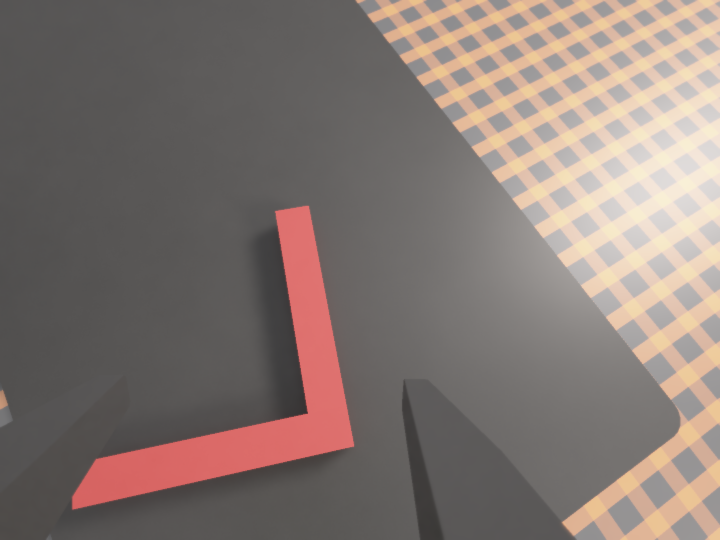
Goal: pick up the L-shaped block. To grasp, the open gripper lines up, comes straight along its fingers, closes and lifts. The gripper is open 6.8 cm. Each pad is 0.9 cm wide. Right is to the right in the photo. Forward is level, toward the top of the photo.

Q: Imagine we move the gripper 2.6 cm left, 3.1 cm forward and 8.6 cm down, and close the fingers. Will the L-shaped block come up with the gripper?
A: No
